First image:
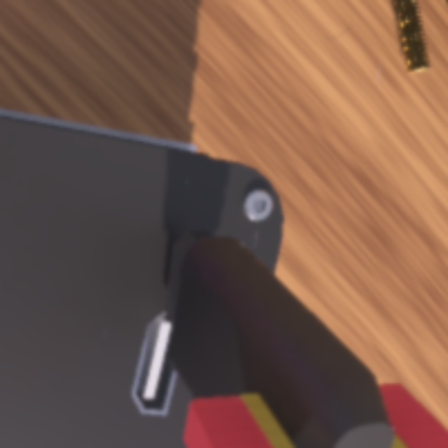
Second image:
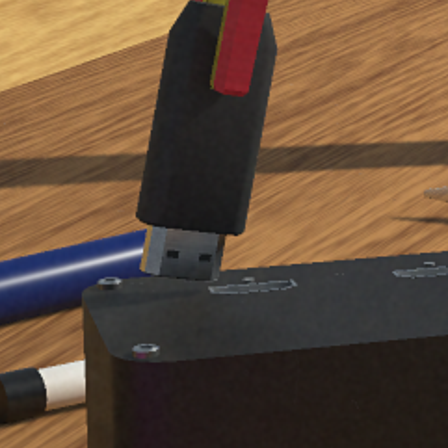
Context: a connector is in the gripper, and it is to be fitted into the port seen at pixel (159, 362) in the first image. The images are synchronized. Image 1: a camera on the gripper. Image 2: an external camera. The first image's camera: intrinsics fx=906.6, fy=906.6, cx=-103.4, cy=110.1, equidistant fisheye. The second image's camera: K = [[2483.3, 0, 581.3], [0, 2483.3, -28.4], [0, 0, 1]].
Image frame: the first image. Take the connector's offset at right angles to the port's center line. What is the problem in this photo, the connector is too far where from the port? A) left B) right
B
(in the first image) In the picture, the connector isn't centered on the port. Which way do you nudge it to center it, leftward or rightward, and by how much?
Leftward, 2 mm
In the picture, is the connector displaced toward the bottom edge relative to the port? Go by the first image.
No
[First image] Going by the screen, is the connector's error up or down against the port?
The error is up on the screen.
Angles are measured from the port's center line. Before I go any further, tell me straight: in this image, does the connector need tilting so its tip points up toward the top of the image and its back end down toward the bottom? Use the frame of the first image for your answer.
No
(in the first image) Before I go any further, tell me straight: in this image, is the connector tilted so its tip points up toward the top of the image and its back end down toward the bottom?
Yes
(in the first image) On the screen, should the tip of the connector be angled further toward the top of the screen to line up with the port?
No
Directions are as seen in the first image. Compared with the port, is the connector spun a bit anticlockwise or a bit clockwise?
anticlockwise
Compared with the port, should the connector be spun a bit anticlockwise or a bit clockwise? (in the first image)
clockwise
